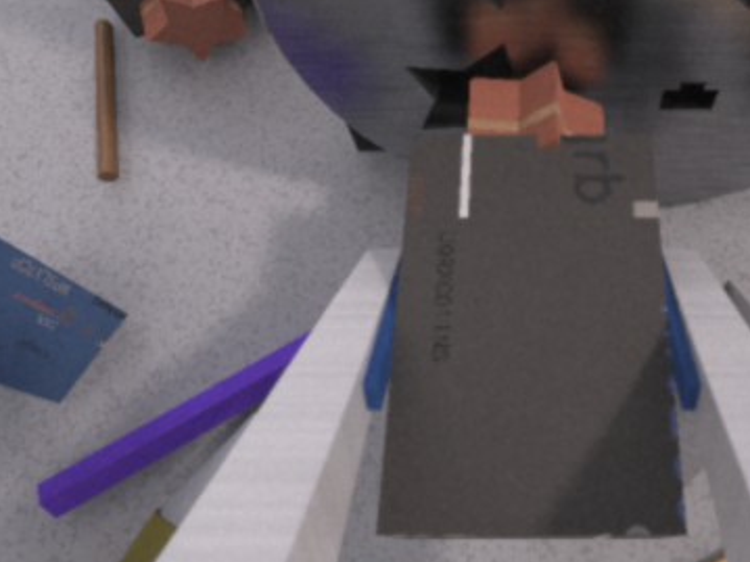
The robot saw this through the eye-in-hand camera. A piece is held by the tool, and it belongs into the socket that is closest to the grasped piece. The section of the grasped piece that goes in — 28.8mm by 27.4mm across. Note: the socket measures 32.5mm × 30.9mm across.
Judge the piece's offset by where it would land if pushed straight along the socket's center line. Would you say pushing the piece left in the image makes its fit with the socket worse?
No
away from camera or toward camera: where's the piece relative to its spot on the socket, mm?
toward camera, 2 mm
